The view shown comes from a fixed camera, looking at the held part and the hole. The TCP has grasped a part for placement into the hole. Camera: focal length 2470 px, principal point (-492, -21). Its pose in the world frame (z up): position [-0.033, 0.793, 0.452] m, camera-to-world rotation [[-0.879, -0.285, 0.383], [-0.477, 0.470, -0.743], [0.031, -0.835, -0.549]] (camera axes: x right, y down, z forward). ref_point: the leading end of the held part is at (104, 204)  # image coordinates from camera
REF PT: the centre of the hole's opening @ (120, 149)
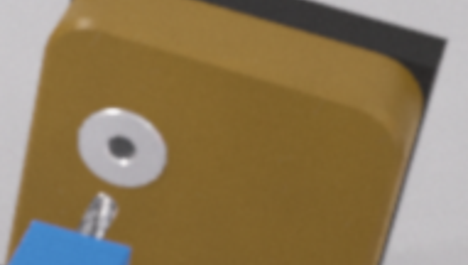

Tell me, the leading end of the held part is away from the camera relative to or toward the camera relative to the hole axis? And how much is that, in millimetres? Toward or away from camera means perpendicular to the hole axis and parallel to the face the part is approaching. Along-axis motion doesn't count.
Toward, 5.8 mm
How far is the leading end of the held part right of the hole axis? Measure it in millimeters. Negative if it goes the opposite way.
+2.9
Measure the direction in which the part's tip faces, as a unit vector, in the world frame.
[0.02, -1.00, 0.03]
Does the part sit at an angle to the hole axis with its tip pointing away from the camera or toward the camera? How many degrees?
Toward, 1.4 degrees
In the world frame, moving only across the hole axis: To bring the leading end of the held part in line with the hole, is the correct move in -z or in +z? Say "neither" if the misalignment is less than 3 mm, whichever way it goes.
-z
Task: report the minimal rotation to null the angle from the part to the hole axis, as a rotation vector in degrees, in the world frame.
[2, 0, -1]
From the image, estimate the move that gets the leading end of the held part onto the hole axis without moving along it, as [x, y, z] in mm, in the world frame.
[4.2, 0.0, -4.9]
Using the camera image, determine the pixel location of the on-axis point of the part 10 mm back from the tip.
(92, 229)
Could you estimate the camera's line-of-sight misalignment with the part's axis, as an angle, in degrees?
39.3 degrees
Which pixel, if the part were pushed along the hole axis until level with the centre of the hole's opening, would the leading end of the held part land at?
(141, 138)
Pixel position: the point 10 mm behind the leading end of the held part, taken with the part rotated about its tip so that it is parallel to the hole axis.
(91, 228)
